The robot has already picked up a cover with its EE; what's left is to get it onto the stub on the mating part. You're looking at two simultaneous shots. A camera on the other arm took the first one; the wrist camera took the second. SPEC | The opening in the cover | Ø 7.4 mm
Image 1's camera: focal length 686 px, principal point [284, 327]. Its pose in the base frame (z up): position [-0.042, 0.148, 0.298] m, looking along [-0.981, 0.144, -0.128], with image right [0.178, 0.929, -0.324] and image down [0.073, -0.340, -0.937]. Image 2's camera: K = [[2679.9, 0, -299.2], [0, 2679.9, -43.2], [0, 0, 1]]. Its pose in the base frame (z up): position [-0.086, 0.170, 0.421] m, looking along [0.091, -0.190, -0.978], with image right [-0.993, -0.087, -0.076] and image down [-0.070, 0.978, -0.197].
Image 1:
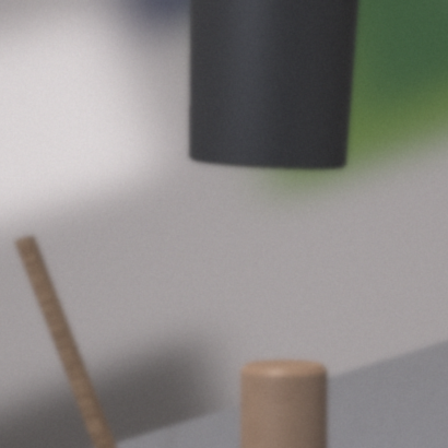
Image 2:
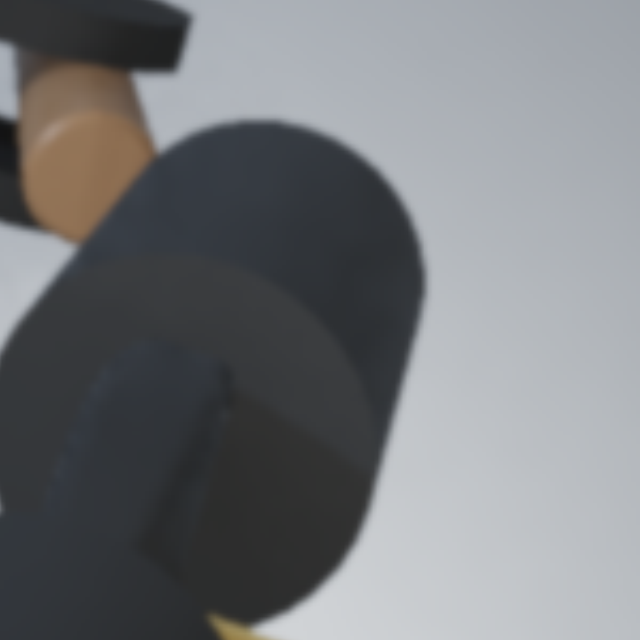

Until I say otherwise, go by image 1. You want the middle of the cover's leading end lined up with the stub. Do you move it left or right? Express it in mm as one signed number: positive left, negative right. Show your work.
Leading end at [267, 163], stub at [284, 364]
Gap along the axis ≈ 16.4 mm
Pushed straight on, it lands at [268, 355]
Its miss has a component of 15.8 px left
Scale that way ≈ 12.12 px/mm
Offset = 15.8 / 12.12 = 1.3 mm
Answer: -1.3
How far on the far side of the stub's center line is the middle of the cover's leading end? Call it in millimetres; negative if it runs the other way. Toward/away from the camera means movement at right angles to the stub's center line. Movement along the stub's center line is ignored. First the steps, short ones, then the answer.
Image 1: leading end at [267, 163], stub at [284, 364]
Image 2: leading end at [263, 272], stub at [93, 182]
Let g be the gap along the axis, d the offset away from image 1's camera, and s the offset to the right in image 1
s ≈ -1.3 mm
In image 1 it looks 17.1 mm out along the axis: 0.99 g + 0.13 d = 17.1
In image 2 it looks 6.3 mm across the axis (right is positive): 0.91 d - 0.42 s = 6.3
Solving: g = 16.4 mm, d = 6.3 mm
Answer: 6.3
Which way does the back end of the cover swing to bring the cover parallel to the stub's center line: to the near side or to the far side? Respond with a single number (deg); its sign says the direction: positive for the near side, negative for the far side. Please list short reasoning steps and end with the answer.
If it were straight, the cover would be seen about 99° from end-on
It's seen about 87° from end-on
Its back end leans 99 - 87 = 12° to the near side, so its leading end points to the far side
Answer: -12
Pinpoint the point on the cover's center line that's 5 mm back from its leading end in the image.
[270, 102]
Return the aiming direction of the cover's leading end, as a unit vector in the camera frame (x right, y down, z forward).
[-0.05, 0.96, 0.29]
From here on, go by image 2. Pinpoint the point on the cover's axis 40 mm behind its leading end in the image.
[92, 606]
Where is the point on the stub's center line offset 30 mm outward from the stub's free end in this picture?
[128, 355]
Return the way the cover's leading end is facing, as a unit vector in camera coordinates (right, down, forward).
[0.32, -0.13, 0.94]
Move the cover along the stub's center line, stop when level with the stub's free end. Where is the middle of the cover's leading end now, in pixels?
[227, 187]
